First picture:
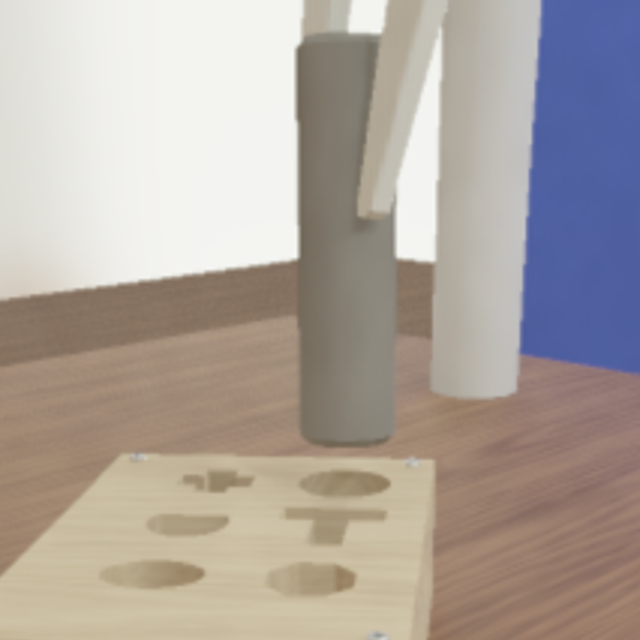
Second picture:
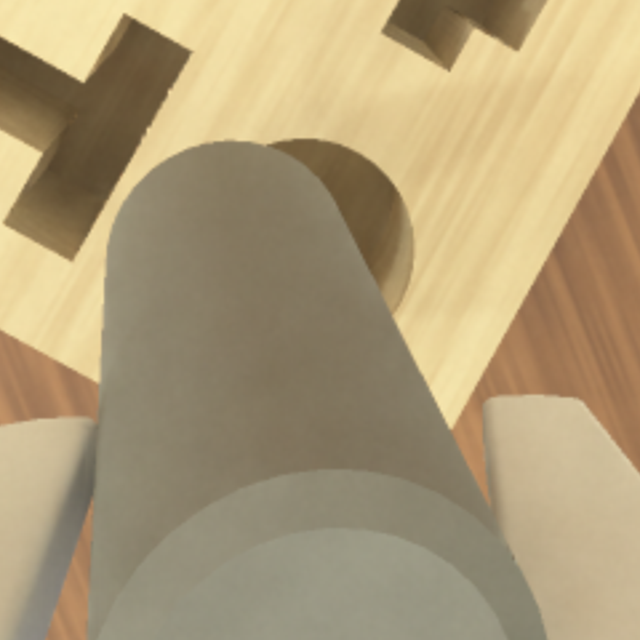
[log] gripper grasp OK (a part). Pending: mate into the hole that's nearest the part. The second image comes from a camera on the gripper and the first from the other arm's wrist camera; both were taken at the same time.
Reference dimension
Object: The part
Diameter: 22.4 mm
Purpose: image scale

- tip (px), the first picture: x=347, y=441
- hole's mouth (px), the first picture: x=344, y=483
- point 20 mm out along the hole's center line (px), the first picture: x=343, y=403
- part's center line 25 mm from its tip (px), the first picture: x=347, y=332
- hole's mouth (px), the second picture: x=302, y=250
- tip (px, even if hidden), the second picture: x=226, y=255
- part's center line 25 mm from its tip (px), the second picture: x=243, y=334
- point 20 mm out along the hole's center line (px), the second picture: x=305, y=297
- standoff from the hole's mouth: 13 mm
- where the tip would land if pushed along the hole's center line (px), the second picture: x=230, y=228
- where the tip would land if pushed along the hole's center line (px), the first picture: x=347, y=493
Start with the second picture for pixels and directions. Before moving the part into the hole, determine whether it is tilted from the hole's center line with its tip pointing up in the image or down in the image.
up
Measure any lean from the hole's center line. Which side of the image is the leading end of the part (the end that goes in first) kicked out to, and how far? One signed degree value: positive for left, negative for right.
5°
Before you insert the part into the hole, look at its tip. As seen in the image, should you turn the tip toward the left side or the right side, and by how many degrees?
The right side, 5 degrees
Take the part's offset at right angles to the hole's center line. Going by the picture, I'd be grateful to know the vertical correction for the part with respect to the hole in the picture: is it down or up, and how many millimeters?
Down, 2 mm
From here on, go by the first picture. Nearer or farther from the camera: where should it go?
farther
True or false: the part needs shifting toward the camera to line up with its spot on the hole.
False
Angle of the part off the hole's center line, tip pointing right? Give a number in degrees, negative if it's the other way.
0
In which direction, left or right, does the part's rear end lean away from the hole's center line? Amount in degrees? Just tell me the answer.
0°
